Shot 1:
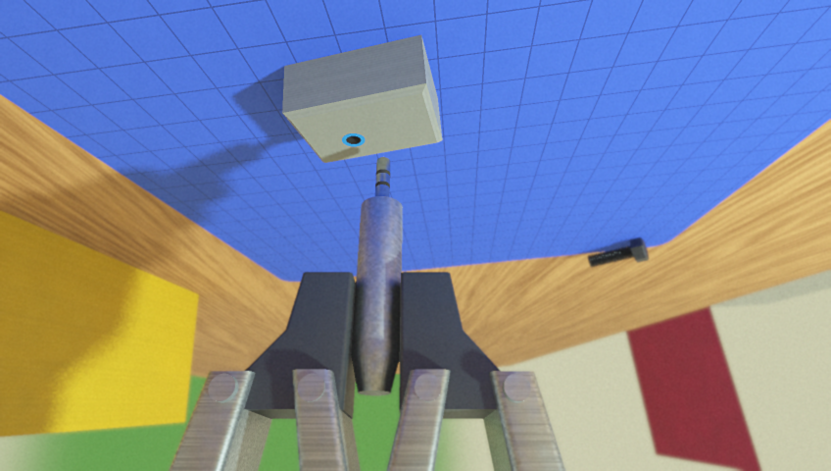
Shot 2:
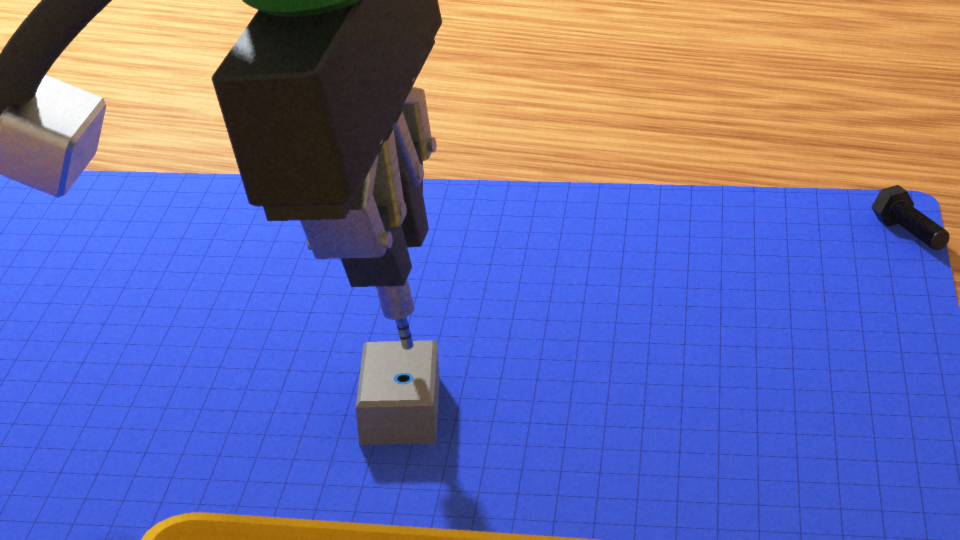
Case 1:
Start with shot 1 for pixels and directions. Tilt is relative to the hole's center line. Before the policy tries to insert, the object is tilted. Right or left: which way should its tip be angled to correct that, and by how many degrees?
Left, 4.5 degrees
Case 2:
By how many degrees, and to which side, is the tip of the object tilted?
4.5° to the right
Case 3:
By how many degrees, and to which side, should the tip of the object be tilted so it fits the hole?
4.5° to the left
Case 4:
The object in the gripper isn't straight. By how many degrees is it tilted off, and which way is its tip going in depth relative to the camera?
7.1°, tip away from the camera
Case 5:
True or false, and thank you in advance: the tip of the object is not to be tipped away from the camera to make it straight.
True
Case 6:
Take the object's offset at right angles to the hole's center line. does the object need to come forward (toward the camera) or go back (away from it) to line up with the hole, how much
back, 0.6 mm
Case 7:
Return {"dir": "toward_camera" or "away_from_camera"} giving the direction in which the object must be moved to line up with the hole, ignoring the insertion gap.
{"dir": "away_from_camera"}
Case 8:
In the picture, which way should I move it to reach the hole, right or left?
left
